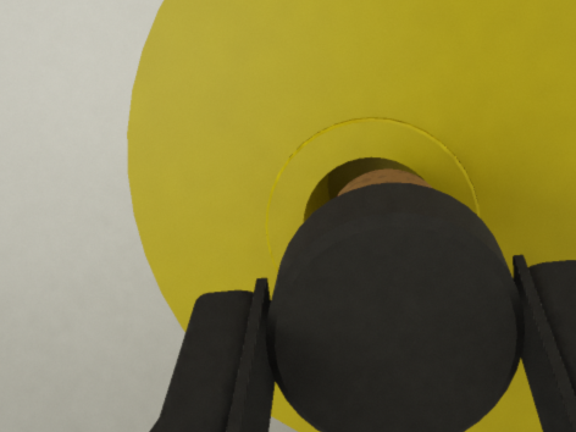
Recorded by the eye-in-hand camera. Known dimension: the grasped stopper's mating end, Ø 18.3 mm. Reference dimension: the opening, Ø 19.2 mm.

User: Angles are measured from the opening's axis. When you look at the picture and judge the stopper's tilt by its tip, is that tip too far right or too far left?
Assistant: The tip is too far left.
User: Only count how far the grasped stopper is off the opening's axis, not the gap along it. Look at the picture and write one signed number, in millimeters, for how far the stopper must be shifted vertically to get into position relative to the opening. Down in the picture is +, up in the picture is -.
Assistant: +0.7 mm
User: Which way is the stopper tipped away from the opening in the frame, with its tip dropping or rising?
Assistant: rising
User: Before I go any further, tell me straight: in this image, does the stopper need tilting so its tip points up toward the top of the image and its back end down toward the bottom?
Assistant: No
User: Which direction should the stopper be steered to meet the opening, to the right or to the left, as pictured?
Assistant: It should be steered to the left.
